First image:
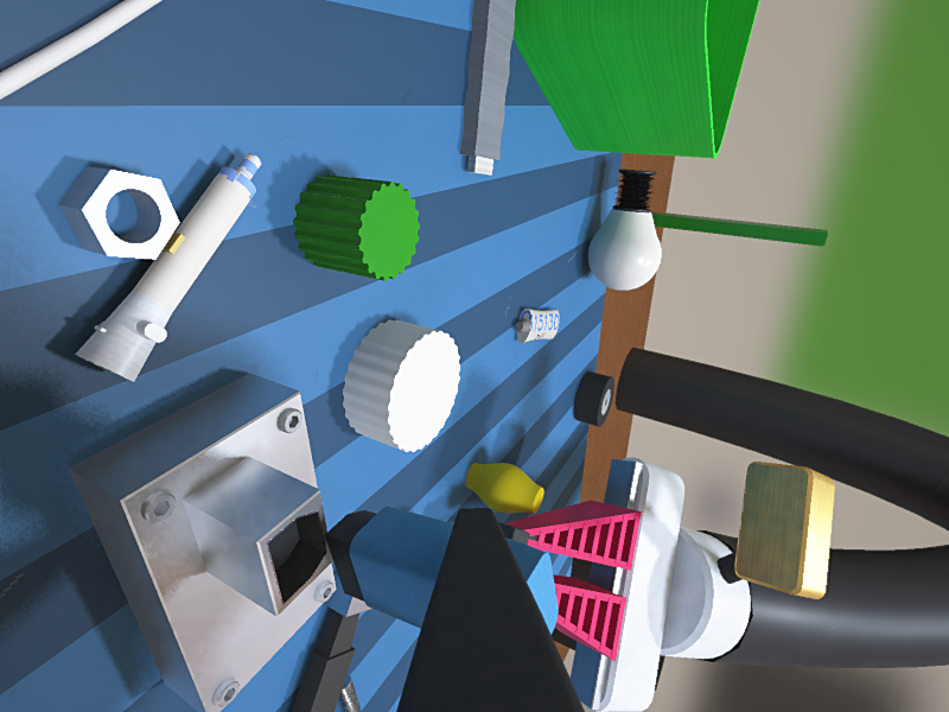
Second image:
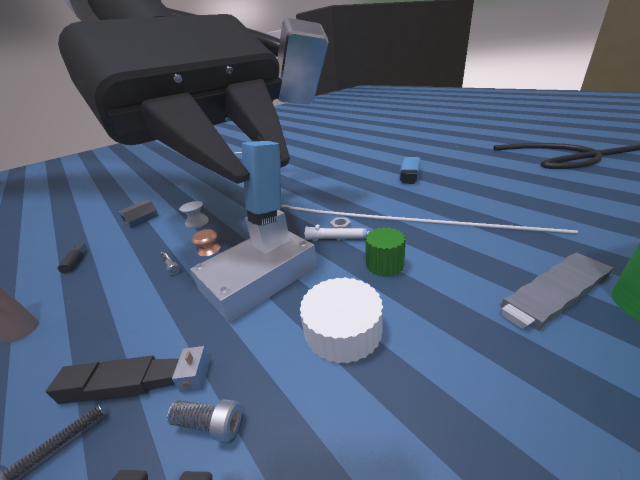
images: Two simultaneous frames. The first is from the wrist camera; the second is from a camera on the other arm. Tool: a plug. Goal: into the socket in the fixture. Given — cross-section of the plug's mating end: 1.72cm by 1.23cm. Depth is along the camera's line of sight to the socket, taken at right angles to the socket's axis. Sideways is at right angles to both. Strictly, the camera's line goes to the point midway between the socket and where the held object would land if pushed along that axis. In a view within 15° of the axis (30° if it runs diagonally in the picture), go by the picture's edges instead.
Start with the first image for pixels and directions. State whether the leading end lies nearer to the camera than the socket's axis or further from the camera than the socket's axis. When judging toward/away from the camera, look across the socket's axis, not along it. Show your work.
The first image: leading end at [352, 546], socket at [299, 553]
The second image: leading end at [264, 220], socket at [264, 214]
Let g be the gap along the axis, d the offset away from the first image's camera, and s the offset downward in the first image
s ≈ -6.3 mm
In the first image it looks 9.8 mm out along the axis: 0.81 g + 0.58 d + 0.02 s = 9.8
In the second image it looks -3.7 mm out along the axis: 0.89 g - 0.38 d + 0.23 s = -3.7
Solving: g = 3.0 mm, d = 12.9 mm
So: further

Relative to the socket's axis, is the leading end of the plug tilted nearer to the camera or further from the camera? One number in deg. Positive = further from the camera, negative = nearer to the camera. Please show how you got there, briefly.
If it were straight, the plug would be seen about 59° from end-on
It's seen about 49° from end-on
Its tail end leans 59 - 49 = 10° nearer to the camera, so its leading end points further from the camera
So: 10

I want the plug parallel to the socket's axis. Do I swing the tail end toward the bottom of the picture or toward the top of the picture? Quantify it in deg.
down, 6 degrees

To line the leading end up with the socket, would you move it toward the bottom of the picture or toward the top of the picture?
down
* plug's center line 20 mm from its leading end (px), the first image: [418, 569]
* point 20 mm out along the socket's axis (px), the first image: [371, 592]
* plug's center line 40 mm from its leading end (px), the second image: [261, 158]
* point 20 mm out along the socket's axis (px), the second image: [258, 188]
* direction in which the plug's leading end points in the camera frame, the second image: [-0.04, 0.90, 0.43]
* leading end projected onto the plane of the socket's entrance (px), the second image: [265, 224]
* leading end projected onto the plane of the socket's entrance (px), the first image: [342, 541]

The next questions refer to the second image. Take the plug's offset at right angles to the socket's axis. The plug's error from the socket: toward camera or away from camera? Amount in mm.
Toward camera, 14.3 mm.

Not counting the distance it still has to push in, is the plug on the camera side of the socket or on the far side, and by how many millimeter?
On the camera side, 14.3 mm.
